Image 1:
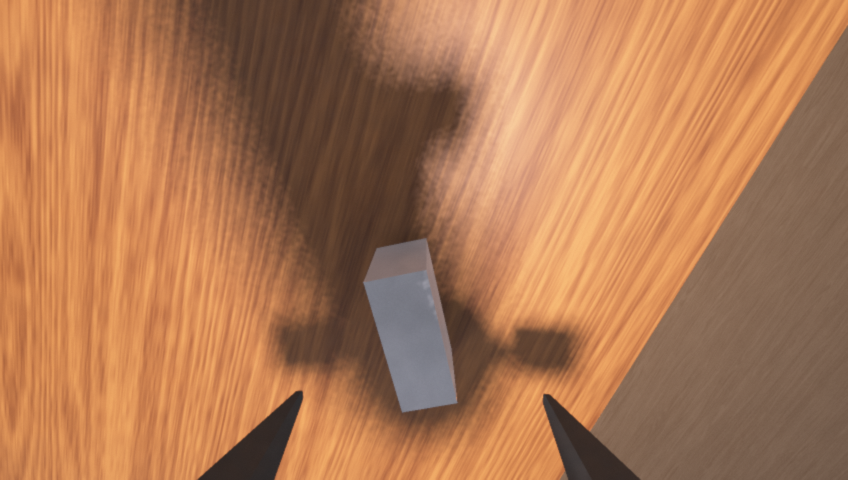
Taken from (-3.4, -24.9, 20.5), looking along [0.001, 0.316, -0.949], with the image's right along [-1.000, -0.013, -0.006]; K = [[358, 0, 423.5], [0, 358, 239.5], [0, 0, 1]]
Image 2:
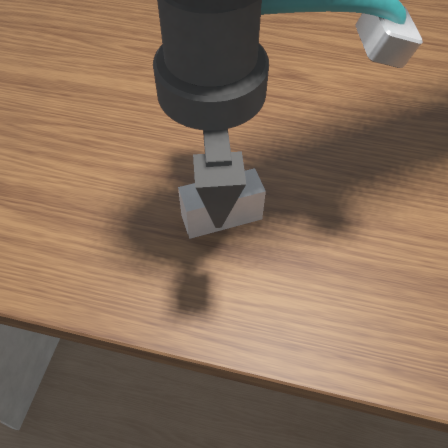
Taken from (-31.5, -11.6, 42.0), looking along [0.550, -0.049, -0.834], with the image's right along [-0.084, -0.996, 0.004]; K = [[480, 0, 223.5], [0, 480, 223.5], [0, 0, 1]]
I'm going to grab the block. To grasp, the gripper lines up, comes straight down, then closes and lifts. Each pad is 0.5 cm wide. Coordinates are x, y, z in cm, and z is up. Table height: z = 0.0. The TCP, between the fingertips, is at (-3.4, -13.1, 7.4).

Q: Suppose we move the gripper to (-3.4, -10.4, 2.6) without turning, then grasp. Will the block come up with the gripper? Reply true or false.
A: true

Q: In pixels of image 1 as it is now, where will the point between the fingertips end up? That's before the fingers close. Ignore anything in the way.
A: (424, 374)

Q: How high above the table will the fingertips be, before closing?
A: 2.6 cm

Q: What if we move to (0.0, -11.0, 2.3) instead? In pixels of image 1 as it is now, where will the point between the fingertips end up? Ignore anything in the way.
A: (367, 362)

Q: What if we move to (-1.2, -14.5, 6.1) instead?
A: (377, 352)

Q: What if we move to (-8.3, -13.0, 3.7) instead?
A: (512, 350)

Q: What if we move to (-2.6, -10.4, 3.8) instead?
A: (409, 389)
